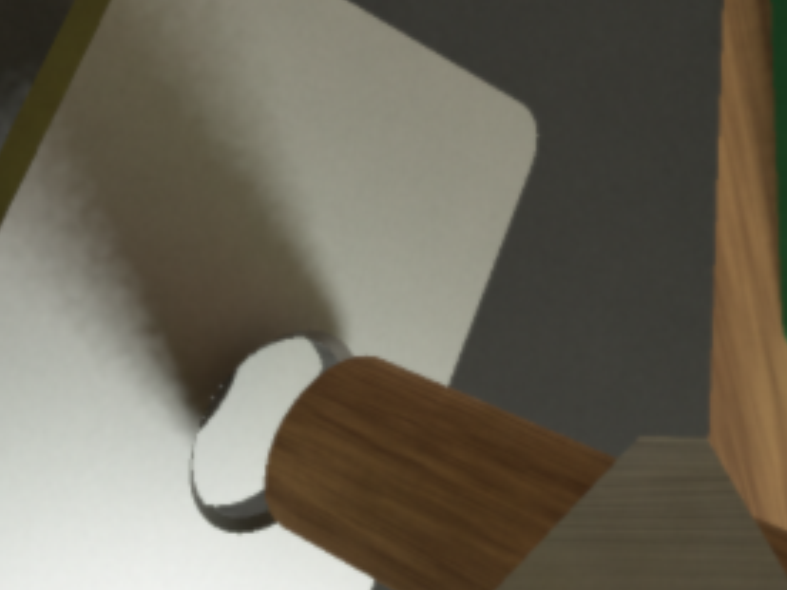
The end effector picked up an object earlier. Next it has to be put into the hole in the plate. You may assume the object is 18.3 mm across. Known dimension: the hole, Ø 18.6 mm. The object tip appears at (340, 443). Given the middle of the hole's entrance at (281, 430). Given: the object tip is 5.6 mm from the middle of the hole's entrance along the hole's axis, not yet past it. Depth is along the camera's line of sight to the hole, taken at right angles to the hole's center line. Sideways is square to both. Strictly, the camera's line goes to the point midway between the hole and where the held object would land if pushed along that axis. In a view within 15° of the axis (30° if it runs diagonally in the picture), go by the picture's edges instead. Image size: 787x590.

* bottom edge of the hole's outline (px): (229, 519)
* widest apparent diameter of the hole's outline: 199 px
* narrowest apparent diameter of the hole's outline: 124 px
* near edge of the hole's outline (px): (221, 401)
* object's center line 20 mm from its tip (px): (486, 515)
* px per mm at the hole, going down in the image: 10.7
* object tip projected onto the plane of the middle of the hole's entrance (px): (303, 426)
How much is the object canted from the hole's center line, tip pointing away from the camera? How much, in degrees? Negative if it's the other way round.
1
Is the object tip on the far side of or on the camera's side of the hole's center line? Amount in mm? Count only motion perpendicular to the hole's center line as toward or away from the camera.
far side, 3 mm
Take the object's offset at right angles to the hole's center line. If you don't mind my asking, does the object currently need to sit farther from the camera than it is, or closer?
closer
